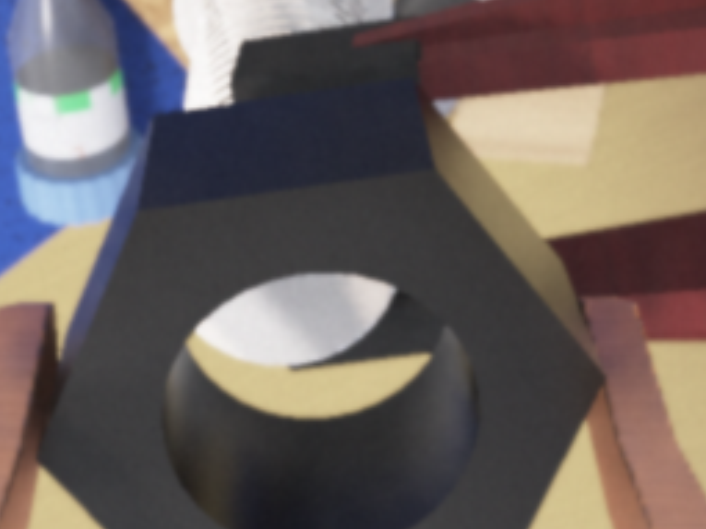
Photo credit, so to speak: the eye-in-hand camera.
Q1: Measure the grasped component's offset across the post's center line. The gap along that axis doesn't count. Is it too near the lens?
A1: Yes
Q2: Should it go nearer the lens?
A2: No
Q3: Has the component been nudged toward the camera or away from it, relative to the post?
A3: Toward it
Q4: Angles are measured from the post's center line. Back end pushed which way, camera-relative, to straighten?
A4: Away from the camera.
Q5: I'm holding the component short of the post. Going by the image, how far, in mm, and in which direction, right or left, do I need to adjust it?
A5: 2.9 mm, left
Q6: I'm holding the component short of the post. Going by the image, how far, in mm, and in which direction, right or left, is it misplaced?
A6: 2.9 mm, right
